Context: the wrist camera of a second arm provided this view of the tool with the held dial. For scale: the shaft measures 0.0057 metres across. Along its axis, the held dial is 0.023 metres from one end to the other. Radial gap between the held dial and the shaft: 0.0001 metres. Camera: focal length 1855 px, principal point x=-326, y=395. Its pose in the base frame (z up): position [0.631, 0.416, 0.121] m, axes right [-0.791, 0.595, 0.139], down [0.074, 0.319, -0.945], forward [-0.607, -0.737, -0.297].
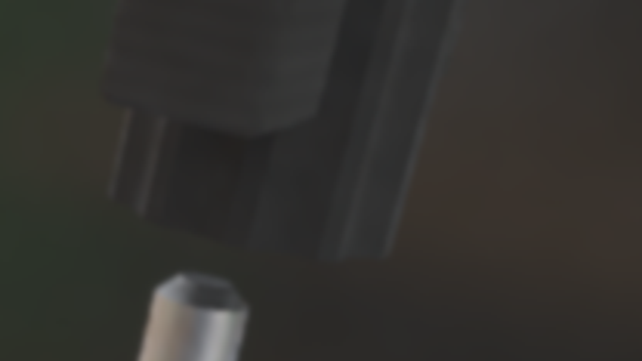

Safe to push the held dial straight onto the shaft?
No. Tilt the held dial's back end 3° away from the viewer, pivoting on its lower end. Shift the held dial 2 mm to the left. Then guide it straight on.
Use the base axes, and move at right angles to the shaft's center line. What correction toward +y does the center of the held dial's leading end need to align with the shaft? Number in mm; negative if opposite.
-1
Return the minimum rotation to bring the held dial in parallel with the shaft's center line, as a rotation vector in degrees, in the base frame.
[3, -2, 0]
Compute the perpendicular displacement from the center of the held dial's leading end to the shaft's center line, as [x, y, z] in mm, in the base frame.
[1.1, -1.2, 0.0]
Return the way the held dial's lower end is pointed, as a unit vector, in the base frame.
[-0.04, -0.04, -1.00]
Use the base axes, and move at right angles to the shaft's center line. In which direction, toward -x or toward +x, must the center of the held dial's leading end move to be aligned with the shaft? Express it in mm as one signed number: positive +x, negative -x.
1
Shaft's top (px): x=206, y=280
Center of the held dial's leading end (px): x=248, y=217
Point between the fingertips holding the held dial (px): x=289, y=88
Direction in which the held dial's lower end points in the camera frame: [-0.13, 0.93, 0.35]
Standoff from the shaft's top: 4 mm
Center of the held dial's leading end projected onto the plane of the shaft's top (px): x=232, y=284
